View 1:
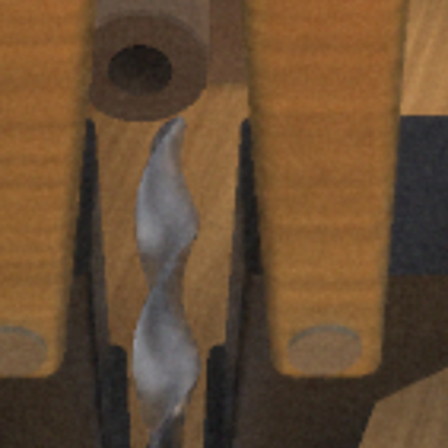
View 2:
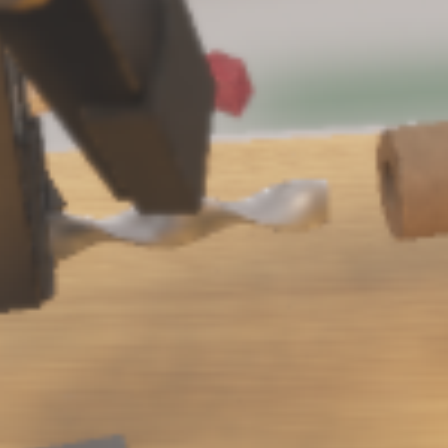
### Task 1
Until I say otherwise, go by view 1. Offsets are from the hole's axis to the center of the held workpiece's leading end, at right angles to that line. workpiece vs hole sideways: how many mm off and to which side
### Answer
3 mm, right
